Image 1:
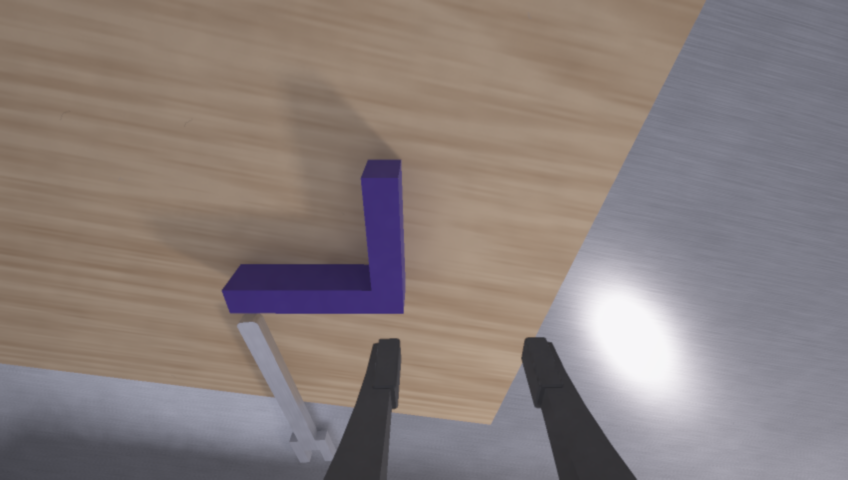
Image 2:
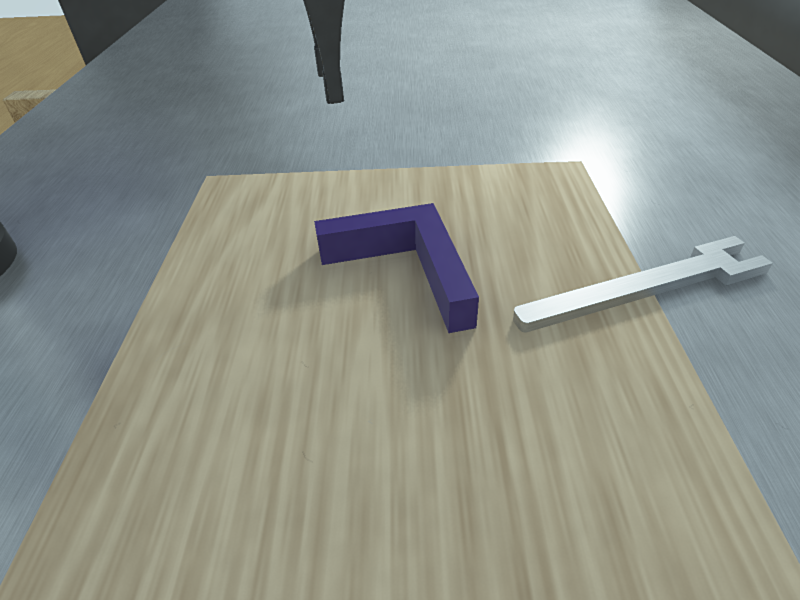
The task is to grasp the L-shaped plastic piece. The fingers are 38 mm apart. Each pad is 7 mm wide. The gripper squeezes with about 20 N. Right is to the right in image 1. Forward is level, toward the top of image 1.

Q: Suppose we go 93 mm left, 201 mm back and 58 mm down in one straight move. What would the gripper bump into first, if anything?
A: Nothing
